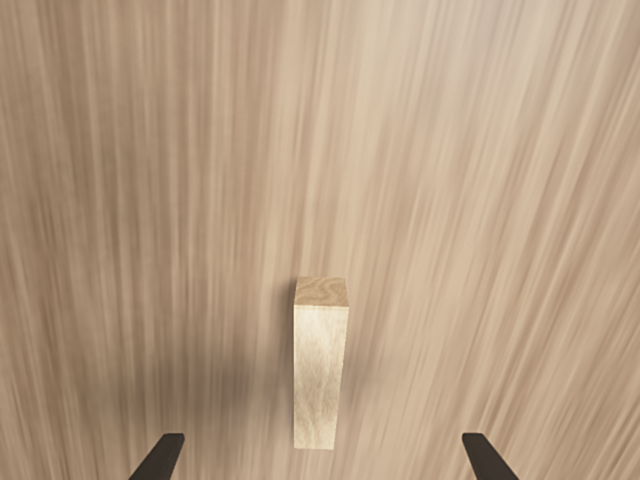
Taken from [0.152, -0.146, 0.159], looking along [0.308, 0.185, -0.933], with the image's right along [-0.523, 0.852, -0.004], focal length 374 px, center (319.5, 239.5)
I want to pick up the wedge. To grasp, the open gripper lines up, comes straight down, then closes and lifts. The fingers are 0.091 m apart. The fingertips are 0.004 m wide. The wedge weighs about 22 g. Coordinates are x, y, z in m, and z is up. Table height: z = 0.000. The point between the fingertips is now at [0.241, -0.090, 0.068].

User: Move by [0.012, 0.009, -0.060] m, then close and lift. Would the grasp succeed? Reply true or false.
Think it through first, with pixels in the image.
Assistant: Open fingertips: [232, 355] and [417, 354]
Their height above the table: 0.008 m
Way in: clear.
The fingers overlap it by 0.011 m from their tips.
Width at the pads: 0.021 m
Once gripped, the pads press on it head-on.
Weight: about 22 g
Center of mass: [318, 357], 0.001 m horizontally from the middle of where it's gripped
The pads can hold that.
Answer: true

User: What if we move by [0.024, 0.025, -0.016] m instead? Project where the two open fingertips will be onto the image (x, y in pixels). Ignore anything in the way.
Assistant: [230, 463] and [458, 463]
